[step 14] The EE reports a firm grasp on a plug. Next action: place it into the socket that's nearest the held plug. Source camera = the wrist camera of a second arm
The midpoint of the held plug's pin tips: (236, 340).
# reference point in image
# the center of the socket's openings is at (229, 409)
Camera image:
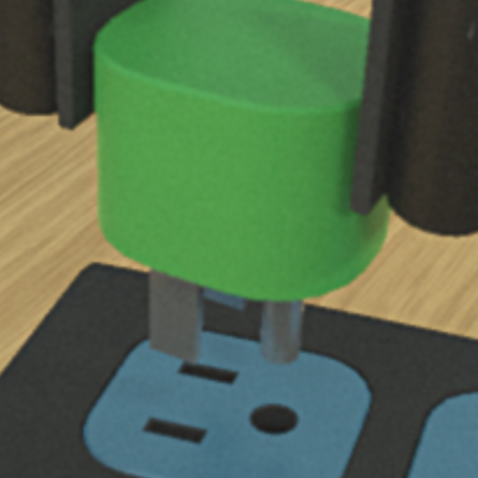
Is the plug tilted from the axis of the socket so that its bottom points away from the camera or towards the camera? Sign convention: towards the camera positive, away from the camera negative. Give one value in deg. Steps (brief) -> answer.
Bottom at (236, 340)
30 mm back along its center line: (248, 126)
If it were straight, that would be at (242, 121)
The difference has a component of 4.5 px towards the camera
At about 3.92 px/mm, that's 4.5 / 3.92 = 1.1 mm
Its rear end leans asin(1.1 / 30) = 2° that way, so its bottom points away from the camera
Answer: -2

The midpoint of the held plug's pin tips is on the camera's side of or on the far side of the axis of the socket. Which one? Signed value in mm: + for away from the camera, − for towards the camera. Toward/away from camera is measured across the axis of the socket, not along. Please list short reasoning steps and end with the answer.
Bottom at (236, 340), socket at (229, 409)
Gap along the axis ≈ 9.7 mm
Pushed straight in, it lands at (234, 401)
Its miss has a component of 7.6 px away from the camera
Scale that way ≈ 4.87 px/mm
Offset = 7.6 / 4.87 = 1.6 mm
Answer: 1.6

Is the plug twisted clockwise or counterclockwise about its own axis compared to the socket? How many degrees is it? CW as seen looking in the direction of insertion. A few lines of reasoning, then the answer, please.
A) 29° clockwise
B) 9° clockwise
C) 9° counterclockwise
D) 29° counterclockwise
Across its bottom, its midline runs from (178, 320) to (296, 361)
Matched to the socket, that would run from (174, 325) to (299, 355)
So it's rolled about 9° clockwise
Answer: B

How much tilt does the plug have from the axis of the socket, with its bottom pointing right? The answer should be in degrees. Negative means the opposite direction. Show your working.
Bottom at (236, 340)
30 mm back along its center line: (248, 126)
If it were straight, that would be at (242, 121)
The difference has a component of 6.6 px right
At about 9.08 px/mm, that's 6.6 / 9.08 = 0.7 mm
Its rear end leans asin(0.7 / 30) = 1° that way, so its bottom points left
Answer: -1

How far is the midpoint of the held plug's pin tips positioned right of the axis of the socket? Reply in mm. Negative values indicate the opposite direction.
0.6

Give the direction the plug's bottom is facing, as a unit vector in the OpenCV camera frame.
[-0.02, 0.73, 0.68]

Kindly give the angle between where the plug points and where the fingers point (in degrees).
0°
